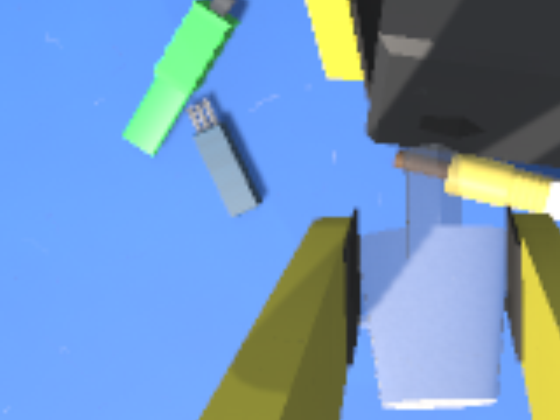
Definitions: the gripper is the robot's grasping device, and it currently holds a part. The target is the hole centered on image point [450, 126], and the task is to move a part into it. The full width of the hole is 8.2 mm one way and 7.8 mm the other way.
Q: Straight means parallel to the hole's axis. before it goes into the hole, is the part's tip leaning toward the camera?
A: no
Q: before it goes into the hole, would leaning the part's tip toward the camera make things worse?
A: no
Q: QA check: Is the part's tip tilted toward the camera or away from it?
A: The tip is tilted 6° away from the camera.
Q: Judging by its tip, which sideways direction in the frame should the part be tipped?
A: Right
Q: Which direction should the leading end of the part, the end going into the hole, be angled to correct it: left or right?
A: right
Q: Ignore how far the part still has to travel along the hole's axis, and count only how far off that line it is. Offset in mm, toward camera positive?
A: -9.8 mm
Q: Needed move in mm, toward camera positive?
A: 9.8 mm
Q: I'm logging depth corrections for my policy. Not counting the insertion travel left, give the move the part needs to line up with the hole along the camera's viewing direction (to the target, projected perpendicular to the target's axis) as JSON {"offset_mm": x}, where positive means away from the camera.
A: {"offset_mm": -9.8}
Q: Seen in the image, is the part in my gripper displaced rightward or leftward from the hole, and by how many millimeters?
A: Leftward, 2.1 mm
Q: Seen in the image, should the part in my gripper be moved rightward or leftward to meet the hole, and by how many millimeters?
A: Rightward, 2.1 mm
